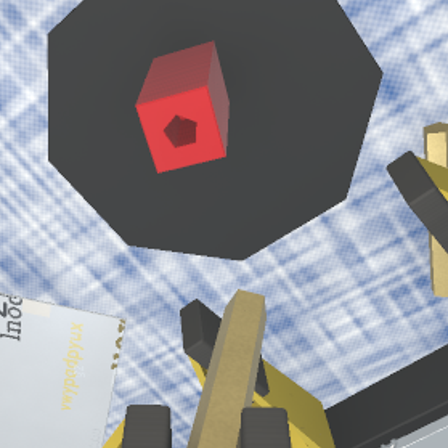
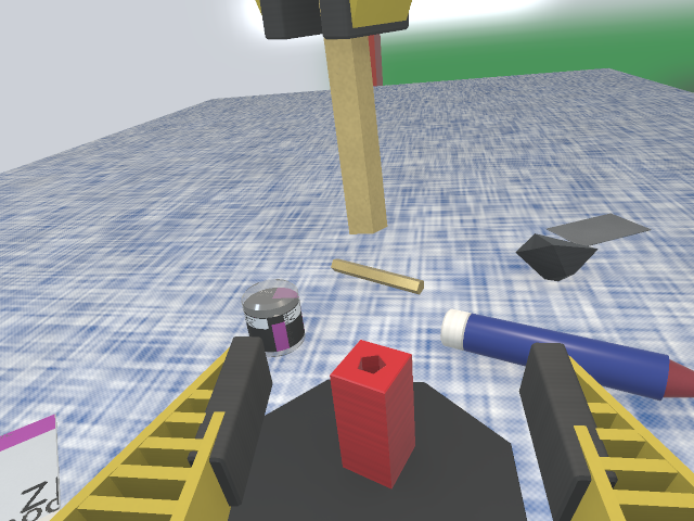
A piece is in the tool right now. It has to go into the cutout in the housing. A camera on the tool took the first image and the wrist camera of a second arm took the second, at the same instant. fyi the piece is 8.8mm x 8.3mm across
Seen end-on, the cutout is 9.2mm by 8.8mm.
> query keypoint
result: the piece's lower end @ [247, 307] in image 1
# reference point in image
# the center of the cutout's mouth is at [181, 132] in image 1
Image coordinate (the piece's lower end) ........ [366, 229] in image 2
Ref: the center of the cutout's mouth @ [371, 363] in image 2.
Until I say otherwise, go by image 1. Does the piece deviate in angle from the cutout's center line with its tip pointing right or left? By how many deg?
7° right

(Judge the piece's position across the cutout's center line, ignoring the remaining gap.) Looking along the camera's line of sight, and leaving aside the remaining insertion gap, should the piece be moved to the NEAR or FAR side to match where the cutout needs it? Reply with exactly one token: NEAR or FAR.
NEAR

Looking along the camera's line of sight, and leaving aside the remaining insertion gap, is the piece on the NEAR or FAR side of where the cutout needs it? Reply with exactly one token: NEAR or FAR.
FAR

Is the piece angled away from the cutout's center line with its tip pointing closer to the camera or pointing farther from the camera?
Farther

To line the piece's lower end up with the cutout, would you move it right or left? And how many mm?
19.0 mm left

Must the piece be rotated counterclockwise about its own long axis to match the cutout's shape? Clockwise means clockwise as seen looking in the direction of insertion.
No

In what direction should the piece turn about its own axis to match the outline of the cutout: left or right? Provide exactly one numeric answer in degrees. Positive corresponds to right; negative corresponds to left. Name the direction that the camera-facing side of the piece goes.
+11

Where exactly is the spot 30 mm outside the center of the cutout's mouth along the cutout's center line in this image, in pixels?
[170, 181]

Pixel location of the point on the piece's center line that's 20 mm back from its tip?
[234, 365]

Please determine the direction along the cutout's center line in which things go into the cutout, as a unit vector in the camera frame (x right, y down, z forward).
[0.13, -0.58, 0.81]

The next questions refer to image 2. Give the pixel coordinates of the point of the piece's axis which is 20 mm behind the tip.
[355, 136]

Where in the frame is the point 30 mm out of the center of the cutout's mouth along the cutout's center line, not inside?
[364, 283]

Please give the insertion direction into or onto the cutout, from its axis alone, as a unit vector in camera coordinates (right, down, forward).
[0.09, 0.89, 0.45]

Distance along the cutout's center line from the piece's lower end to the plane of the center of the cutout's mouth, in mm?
57.1 mm

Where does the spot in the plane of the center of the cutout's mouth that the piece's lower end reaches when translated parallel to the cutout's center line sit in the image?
[381, 418]

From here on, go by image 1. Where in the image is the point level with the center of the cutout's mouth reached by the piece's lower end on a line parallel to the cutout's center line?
[246, 183]

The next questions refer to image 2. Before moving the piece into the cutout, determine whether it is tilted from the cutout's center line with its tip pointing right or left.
Right

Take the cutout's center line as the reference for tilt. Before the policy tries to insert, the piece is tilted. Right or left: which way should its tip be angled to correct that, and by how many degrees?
Left, 2 degrees
